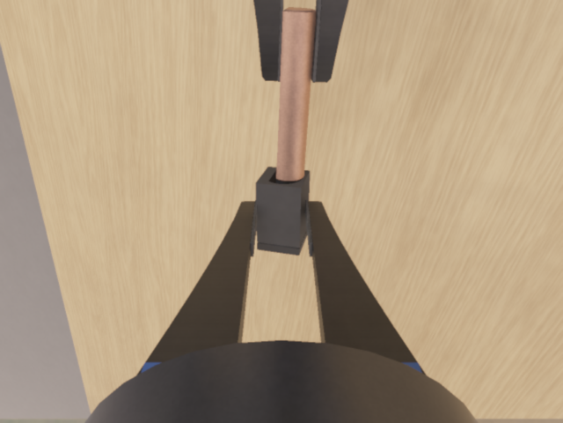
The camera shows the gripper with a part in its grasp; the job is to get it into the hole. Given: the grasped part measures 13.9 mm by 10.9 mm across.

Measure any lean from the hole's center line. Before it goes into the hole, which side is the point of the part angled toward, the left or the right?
It's angled toward the left.
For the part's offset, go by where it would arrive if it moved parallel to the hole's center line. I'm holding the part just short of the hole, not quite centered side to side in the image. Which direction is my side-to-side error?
Rightward.
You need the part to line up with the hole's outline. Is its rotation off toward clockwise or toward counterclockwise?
It's off toward counterclockwise.
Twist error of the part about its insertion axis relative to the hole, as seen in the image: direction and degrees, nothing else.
counterclockwise 7°
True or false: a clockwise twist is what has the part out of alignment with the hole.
False
